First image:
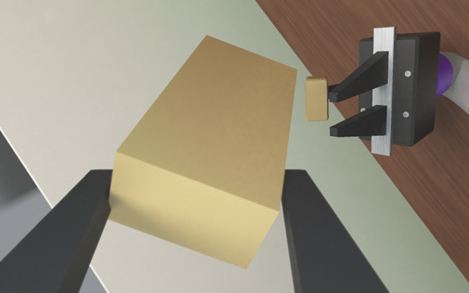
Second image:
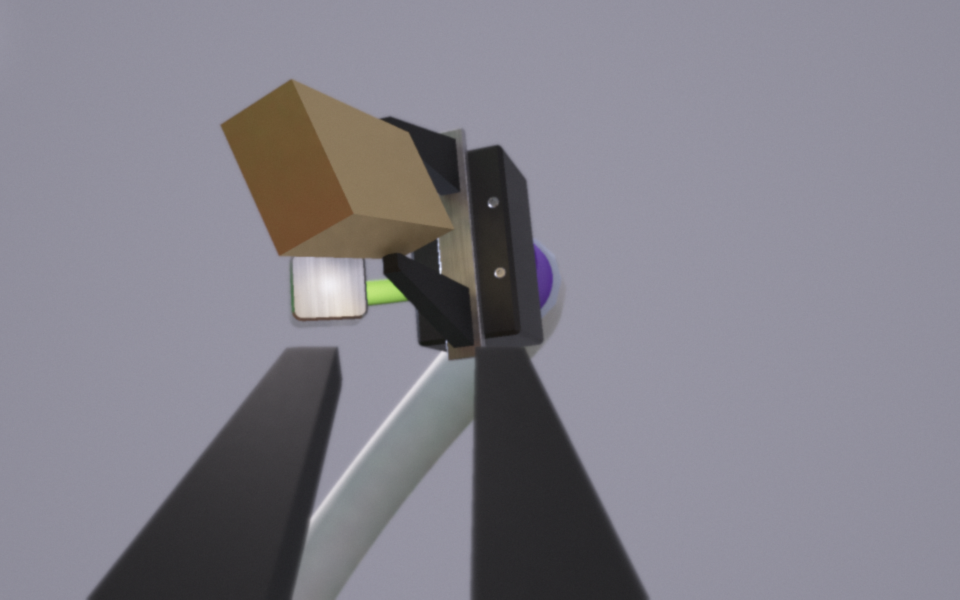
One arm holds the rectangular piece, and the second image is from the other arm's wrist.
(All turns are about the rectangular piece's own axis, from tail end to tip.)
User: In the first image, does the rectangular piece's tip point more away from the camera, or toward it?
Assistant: Away
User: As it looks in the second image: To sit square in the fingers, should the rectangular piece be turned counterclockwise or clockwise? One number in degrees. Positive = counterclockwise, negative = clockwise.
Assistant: -18
